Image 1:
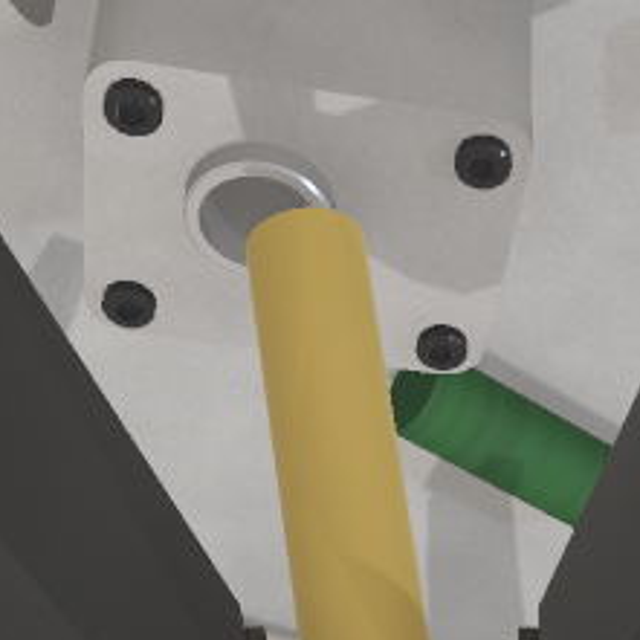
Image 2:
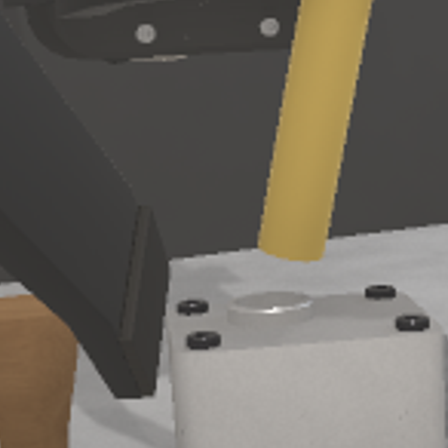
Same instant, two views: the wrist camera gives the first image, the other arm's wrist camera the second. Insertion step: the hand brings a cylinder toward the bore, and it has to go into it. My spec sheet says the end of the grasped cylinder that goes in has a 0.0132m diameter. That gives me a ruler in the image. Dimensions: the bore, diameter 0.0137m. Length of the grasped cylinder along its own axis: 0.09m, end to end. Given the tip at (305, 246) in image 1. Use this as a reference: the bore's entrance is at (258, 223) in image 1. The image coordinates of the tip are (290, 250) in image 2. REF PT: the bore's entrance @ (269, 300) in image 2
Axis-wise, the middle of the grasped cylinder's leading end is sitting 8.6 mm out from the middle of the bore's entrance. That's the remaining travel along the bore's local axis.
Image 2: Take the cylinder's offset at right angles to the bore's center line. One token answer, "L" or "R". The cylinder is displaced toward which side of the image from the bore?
R
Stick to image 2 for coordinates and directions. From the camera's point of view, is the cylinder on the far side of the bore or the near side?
The far side
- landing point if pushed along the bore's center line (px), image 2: (292, 292)
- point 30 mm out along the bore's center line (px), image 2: (262, 146)
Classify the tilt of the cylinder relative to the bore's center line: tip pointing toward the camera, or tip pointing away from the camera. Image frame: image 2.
away
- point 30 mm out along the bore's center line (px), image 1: (239, 421)
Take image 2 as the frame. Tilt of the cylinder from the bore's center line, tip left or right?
left
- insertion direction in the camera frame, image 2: [0.02, 0.97, 0.24]
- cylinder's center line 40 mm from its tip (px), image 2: (326, 52)
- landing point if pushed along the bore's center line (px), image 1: (309, 192)
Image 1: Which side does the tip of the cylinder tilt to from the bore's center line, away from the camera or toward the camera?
toward
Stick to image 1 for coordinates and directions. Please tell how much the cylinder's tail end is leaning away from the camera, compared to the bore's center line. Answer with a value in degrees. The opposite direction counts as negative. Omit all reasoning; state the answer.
9.1
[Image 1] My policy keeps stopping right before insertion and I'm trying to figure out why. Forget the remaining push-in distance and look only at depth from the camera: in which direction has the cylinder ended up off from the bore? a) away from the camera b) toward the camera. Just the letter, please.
b
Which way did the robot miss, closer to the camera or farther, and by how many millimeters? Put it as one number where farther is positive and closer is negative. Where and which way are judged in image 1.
-5.6 mm
